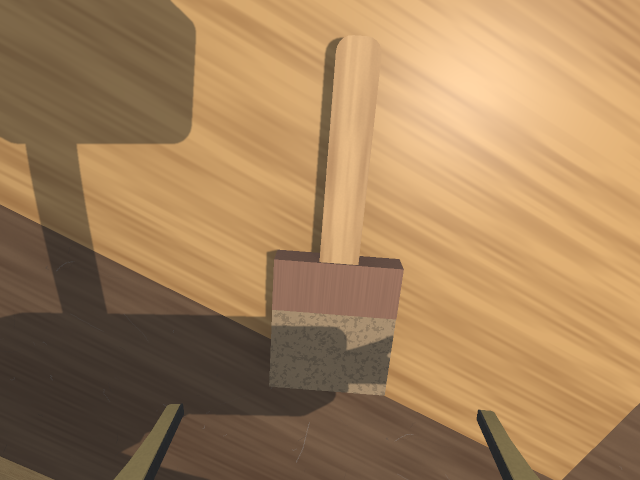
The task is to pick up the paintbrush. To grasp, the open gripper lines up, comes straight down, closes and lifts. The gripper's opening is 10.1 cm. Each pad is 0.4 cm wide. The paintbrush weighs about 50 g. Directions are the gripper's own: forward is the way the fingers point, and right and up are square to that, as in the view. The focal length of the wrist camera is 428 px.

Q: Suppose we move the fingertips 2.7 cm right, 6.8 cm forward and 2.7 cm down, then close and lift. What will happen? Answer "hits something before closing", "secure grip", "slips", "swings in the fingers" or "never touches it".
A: hits something before closing
